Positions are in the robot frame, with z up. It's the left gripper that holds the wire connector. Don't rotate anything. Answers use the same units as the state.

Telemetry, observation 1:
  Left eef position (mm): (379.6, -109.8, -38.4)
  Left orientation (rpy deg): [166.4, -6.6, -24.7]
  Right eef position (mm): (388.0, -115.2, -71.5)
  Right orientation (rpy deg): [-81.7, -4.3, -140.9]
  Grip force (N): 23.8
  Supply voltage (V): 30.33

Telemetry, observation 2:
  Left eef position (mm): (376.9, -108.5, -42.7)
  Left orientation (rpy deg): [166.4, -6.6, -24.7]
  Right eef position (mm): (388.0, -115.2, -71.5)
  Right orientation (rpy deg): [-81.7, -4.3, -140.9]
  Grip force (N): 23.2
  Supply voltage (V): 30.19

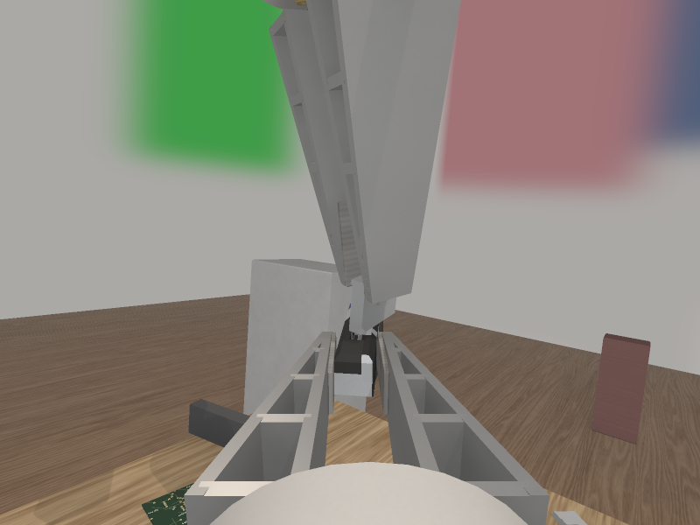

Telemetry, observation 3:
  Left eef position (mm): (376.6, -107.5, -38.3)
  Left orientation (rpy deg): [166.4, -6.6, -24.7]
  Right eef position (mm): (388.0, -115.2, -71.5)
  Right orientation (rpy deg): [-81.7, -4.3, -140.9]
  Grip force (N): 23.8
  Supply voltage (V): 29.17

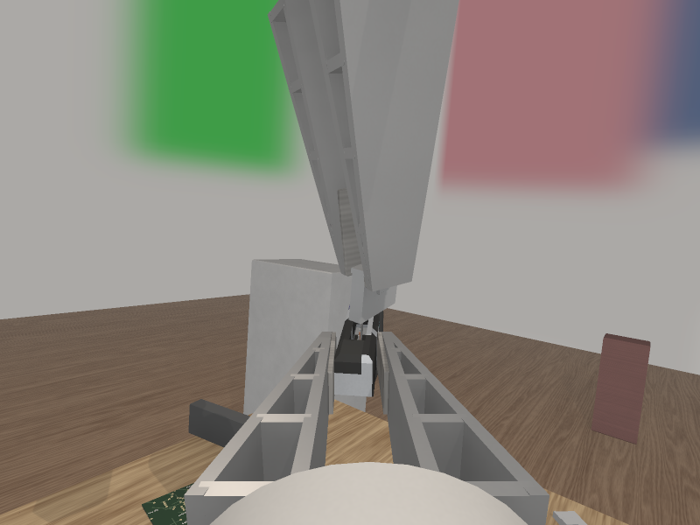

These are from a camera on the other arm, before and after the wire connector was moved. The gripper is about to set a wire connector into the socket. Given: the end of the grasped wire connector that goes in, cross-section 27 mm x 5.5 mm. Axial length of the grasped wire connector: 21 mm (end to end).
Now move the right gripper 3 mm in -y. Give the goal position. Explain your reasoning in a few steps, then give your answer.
Now at (388.0, -115.2, -71.5)
Move by (0.0, -3.0, 0.0)
x: 388.0 + 0.0 = 388.0
y: -115.2 - 3.0 = -118.2
z: -71.5 + 0.0 = -71.5
Answer: (388.0, -118.2, -71.5)
